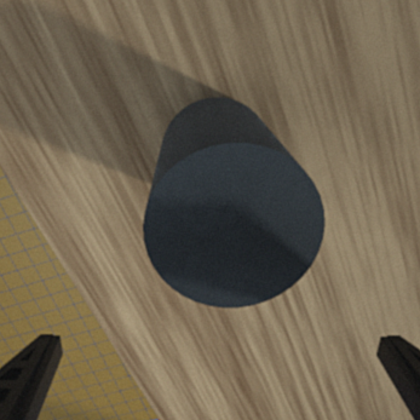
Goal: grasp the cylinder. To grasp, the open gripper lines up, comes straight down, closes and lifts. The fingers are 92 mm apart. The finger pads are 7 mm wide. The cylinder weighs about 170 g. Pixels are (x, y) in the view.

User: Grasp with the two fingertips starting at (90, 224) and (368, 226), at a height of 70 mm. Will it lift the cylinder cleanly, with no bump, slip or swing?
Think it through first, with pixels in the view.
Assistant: Way in: clear.
The fingers overlap it by 18 mm from their tips.
Width at the pads: 50 mm
Once gripped, the pads press on it about 5° from head-on.
Weight: about 170 g
Center of mass: (222, 183), 6 mm horizontally from the middle of where it's gripped
The pads can hold that.
Answer: Yes.
